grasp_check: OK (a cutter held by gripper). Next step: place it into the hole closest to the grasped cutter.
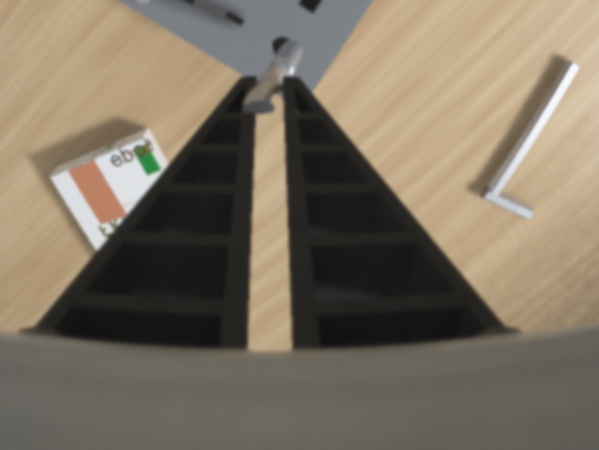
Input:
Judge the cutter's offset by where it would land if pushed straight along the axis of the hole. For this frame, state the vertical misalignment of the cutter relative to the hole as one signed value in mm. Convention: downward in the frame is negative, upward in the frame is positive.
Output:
+2.3 mm

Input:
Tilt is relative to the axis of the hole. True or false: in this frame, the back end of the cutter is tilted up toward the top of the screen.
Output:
True

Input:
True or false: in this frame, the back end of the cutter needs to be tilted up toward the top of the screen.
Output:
False

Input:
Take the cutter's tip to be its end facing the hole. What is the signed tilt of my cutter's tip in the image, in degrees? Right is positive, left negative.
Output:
7°

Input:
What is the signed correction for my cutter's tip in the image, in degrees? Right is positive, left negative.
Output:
-7°

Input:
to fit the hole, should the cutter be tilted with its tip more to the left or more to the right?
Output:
left

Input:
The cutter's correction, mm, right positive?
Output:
-3.0 mm

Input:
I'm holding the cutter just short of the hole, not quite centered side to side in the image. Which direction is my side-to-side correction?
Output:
Leftward.
